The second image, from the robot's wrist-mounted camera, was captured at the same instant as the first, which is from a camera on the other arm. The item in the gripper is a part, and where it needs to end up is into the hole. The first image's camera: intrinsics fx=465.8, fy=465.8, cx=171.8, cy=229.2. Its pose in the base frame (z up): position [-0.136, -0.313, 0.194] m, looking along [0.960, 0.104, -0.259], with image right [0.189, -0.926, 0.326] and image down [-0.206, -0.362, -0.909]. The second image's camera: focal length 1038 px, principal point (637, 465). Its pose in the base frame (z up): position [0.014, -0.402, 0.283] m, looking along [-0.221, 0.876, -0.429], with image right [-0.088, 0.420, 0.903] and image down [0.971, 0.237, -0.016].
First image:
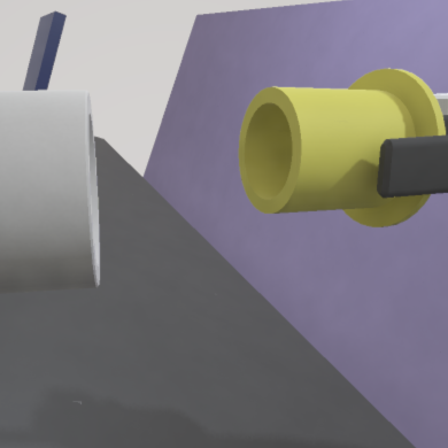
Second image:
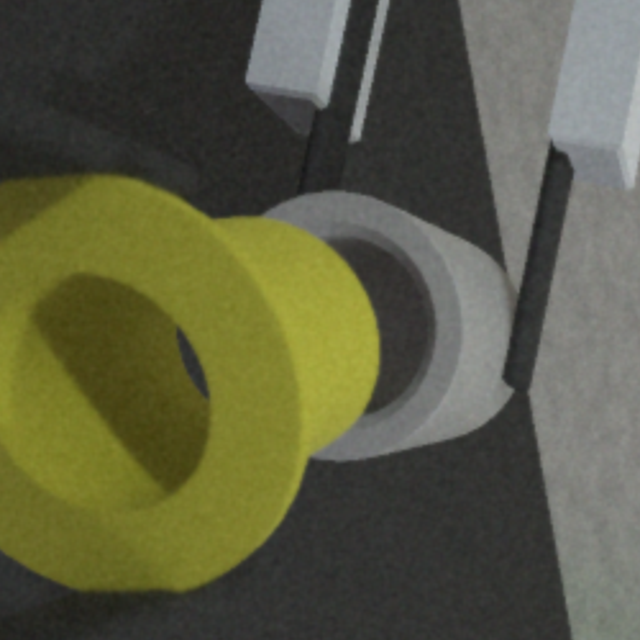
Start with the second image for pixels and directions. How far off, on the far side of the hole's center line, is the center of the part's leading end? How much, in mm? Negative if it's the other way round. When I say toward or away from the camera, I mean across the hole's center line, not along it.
-7.3
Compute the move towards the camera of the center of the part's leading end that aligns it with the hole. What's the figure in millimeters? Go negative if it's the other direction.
-7.3
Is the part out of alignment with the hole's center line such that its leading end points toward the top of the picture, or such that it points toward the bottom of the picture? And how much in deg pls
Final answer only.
up, 10.7 degrees
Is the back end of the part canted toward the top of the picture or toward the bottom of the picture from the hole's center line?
down
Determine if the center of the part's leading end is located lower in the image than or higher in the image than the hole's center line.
lower
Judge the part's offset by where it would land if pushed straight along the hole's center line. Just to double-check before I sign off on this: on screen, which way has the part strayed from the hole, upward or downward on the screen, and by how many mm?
Downward, 2.6 mm
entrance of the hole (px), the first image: (94, 190)
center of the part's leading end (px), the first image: (266, 151)
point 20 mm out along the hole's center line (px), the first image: (184, 187)
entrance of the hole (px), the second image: (334, 327)
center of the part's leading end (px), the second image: (263, 340)
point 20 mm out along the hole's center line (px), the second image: (278, 321)
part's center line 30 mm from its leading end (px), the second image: (111, 391)
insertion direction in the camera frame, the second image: [0.10, -0.09, 0.99]
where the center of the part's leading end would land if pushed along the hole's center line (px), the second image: (377, 348)
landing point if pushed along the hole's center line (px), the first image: (93, 156)
